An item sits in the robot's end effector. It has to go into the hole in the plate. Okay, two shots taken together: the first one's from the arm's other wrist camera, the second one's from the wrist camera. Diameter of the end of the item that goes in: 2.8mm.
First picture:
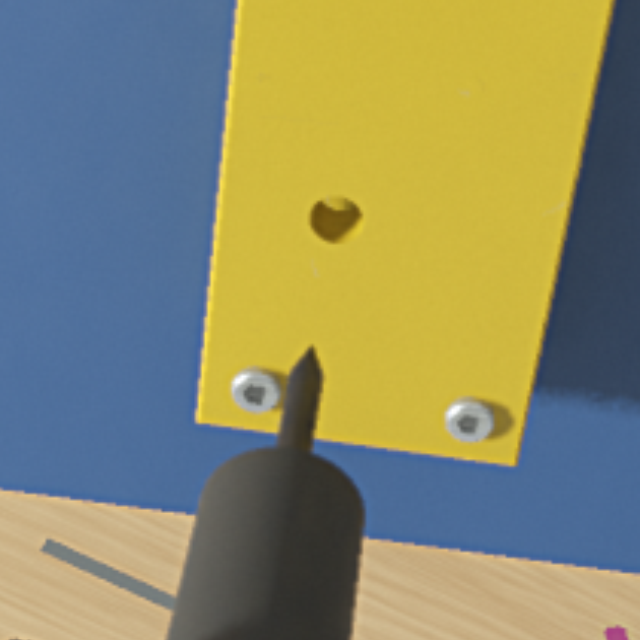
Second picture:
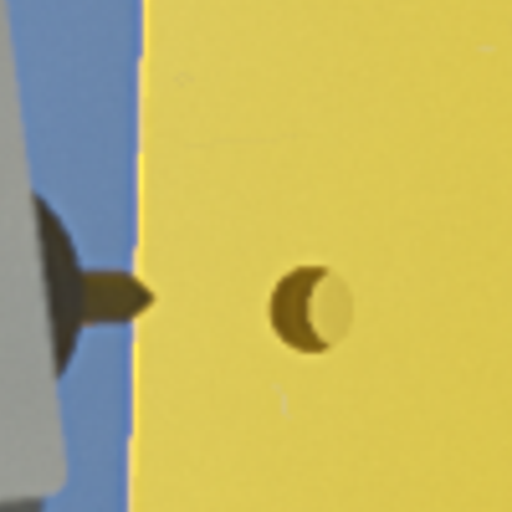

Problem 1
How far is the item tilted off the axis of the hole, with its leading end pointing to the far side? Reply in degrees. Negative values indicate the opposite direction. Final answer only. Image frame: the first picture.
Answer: 0
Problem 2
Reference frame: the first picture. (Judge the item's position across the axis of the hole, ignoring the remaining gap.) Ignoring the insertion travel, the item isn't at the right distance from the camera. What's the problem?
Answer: It's too close to the camera.
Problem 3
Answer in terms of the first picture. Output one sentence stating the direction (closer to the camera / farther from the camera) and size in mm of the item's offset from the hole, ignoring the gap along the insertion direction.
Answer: The item is 1 mm closer to the camera.
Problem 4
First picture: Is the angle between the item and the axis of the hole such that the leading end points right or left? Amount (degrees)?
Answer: 0 deg
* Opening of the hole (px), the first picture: (336,220)
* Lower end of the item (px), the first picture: (311,347)
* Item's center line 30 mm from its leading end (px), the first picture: (267,599)
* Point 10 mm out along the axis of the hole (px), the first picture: (325,277)
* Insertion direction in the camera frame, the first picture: [0.00, -0.50, 0.87]
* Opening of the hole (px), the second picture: (311,309)
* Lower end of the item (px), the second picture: (153,297)
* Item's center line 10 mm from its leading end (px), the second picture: (69,297)
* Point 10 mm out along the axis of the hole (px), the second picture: (243,310)
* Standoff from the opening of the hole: 2.2 cm
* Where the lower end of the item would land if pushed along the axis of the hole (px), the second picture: (310,297)
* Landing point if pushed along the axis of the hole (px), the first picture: (336,213)
